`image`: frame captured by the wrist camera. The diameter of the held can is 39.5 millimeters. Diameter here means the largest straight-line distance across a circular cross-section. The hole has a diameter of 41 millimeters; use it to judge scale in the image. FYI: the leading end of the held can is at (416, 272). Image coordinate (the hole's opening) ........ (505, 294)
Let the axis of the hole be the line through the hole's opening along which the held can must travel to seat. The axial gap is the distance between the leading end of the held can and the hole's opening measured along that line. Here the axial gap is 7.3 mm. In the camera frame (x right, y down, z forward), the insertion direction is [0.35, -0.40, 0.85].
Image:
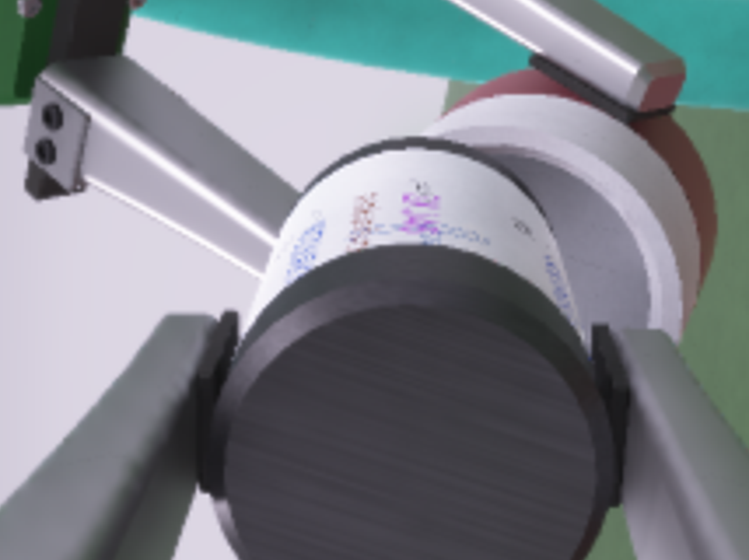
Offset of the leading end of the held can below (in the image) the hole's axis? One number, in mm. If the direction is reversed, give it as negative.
-4.8
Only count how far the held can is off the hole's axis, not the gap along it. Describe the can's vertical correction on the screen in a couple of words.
Move it down
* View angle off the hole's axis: 28.8 degrees
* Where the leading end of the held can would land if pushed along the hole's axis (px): (433, 253)
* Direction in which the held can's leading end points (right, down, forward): [0.02, -0.33, 0.94]
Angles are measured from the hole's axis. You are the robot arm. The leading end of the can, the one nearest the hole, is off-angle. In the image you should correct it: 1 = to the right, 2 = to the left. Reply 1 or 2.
1
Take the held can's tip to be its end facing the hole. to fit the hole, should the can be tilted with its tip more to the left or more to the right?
right
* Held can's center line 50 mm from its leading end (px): (411, 414)
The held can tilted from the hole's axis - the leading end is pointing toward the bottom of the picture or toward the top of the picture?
Down
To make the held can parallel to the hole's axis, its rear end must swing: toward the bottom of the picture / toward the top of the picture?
Down
